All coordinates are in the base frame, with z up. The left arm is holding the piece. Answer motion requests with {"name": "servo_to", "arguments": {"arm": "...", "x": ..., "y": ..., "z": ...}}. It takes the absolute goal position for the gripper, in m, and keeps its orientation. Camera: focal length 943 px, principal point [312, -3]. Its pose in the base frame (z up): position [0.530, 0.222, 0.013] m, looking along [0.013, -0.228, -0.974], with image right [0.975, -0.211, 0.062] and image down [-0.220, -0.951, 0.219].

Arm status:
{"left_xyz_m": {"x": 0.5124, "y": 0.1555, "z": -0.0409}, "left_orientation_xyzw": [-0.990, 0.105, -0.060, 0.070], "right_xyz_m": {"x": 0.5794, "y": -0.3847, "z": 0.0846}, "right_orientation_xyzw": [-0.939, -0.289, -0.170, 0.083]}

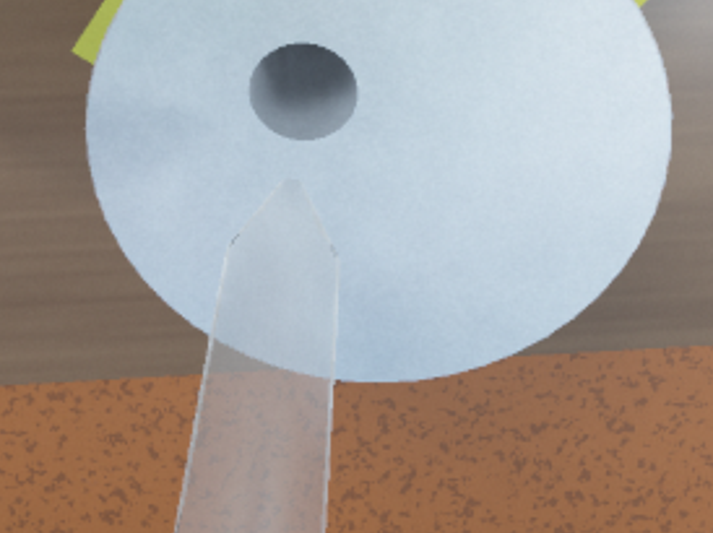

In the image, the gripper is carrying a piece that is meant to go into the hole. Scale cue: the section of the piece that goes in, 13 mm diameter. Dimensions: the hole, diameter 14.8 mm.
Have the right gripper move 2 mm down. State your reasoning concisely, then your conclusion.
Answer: Now at {"x": 0.5794, "y": -0.3847, "z": 0.0846}
Move by {"x": 0.0000, "y": 0.0000, "z": -0.0020}
x: 0.5794 + 0.0000 = 0.5794
y: -0.3847 + 0.0000 = -0.3847
z: 0.0846 - 0.0020 = 0.0826
Answer: {"name": "servo_to", "arguments": {"arm": "right", "x": 0.5794, "y": -0.3847, "z": 0.0826}}
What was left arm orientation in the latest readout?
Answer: [-0.990, 0.105, -0.060, 0.070]
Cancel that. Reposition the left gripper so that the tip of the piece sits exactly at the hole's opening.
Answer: {"name": "servo_to", "arguments": {"arm": "left", "x": 0.5162, "y": 0.1626, "z": -0.0543}}
